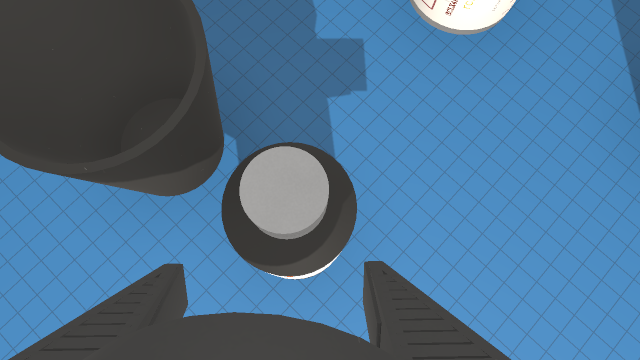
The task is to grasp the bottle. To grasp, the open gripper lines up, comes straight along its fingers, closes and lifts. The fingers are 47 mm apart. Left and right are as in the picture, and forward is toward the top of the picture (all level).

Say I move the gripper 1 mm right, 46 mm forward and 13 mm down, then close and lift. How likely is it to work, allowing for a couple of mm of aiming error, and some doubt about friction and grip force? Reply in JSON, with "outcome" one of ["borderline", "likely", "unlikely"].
{"outcome": "unlikely"}
